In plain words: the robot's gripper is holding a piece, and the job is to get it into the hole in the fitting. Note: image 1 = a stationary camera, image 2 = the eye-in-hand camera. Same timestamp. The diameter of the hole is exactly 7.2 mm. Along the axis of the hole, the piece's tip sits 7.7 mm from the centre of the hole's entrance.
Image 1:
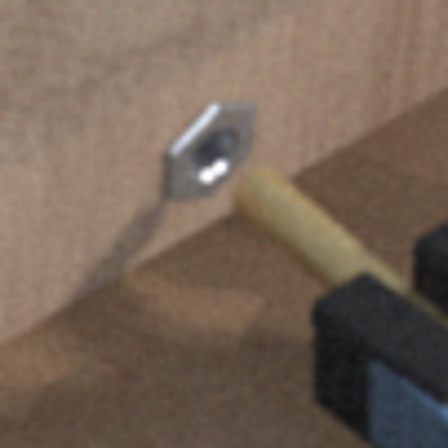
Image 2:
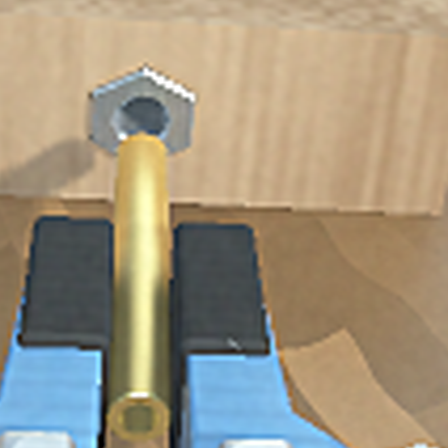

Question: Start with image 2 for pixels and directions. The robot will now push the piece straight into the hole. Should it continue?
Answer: Yes. It's lined up and straight, so guide it straight in.
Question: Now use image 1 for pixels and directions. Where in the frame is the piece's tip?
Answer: [253, 188]
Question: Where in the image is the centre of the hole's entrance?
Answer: [213, 153]
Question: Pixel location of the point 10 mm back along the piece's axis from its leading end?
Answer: [306, 234]
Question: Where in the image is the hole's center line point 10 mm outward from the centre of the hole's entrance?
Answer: [265, 198]
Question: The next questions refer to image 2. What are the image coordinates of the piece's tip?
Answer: [141, 155]
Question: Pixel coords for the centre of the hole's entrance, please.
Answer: [142, 121]
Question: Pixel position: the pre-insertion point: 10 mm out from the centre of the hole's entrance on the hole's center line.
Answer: [141, 164]
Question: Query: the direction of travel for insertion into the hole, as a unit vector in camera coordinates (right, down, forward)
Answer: [-0.02, -0.43, 0.90]
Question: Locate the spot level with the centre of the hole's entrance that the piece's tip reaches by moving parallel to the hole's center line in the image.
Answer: [142, 122]
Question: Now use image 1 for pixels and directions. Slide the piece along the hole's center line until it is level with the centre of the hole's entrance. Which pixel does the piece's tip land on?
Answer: [213, 154]
